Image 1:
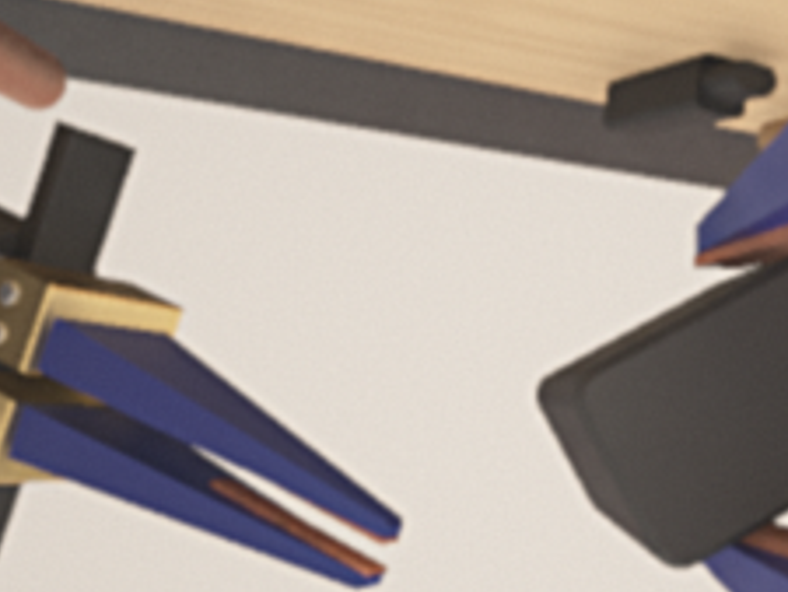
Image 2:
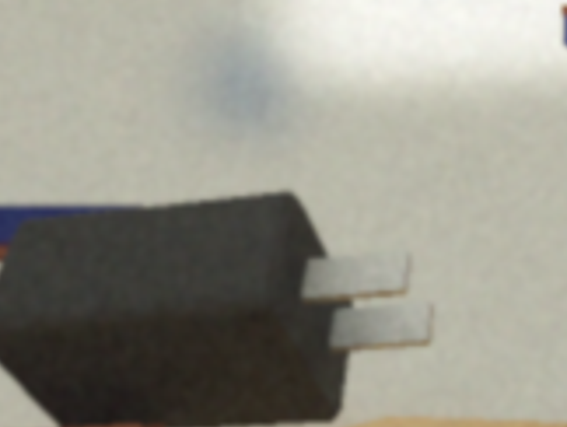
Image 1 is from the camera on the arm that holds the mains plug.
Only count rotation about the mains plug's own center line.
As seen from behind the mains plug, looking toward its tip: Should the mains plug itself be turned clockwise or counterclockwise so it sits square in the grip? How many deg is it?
28.3° clockwise
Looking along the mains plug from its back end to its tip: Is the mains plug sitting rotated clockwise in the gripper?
No
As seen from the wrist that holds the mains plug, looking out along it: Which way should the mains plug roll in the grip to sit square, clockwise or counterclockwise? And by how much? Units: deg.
28.3° clockwise
